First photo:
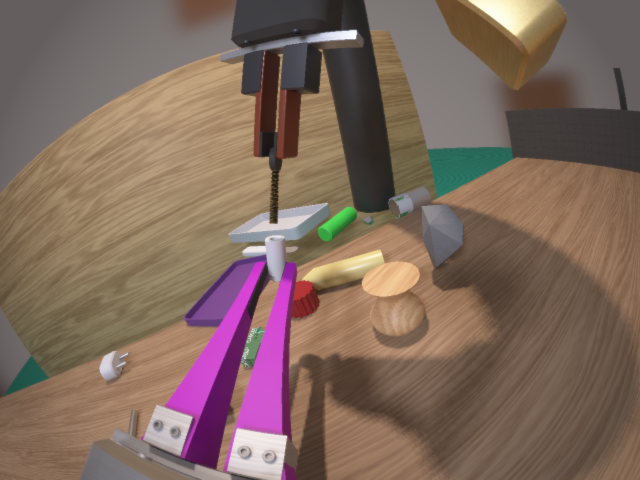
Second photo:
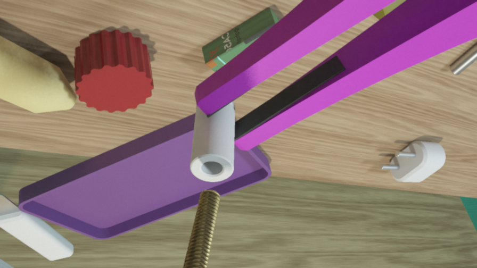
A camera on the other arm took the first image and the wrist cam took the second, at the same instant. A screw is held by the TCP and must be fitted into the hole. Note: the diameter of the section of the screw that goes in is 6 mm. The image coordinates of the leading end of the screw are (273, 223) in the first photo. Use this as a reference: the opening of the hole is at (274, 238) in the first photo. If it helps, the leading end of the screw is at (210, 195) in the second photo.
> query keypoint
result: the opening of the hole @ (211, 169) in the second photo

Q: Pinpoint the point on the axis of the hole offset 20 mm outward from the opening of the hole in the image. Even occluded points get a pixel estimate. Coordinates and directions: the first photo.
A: (272, 207)

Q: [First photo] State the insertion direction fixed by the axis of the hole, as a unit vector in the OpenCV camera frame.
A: [0.03, 0.95, 0.32]

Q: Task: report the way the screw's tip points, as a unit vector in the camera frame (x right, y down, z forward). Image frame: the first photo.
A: [-0.06, 0.97, 0.23]

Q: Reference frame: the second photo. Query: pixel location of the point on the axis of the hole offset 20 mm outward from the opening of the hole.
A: (208, 226)

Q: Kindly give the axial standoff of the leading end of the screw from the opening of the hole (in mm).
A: 9.8

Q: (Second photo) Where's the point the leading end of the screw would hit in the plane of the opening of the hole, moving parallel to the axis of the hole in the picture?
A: (212, 168)

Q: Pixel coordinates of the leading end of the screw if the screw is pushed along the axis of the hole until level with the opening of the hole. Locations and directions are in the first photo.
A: (274, 238)

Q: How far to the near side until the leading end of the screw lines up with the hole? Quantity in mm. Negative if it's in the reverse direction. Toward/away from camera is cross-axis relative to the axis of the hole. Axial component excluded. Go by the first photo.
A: -0.2

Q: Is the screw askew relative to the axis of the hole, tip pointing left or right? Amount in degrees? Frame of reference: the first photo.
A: 6° left

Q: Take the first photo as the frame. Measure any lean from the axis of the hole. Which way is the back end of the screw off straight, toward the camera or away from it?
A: Away from the camera, by 4°.
